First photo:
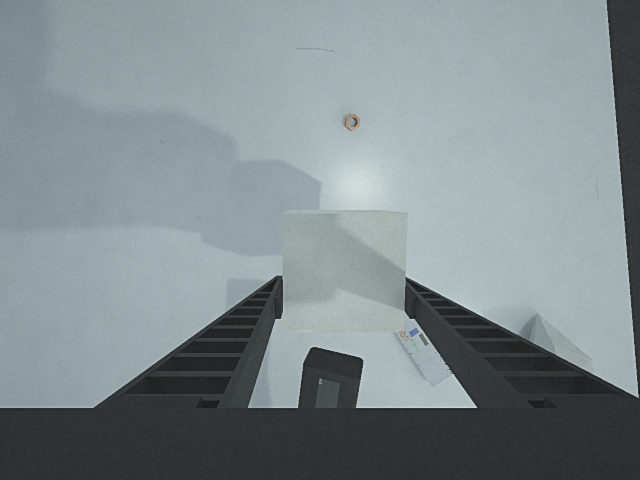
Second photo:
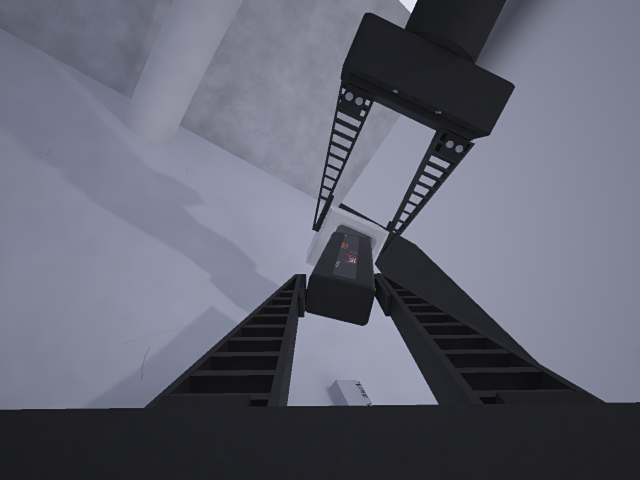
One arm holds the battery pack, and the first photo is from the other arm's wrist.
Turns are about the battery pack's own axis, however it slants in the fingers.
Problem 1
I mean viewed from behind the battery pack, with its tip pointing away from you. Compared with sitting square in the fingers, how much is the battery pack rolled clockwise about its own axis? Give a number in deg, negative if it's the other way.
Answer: 11
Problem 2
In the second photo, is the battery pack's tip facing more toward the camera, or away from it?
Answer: Away
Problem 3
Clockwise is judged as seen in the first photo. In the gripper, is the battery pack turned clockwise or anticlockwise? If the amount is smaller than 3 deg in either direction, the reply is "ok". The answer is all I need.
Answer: Anticlockwise
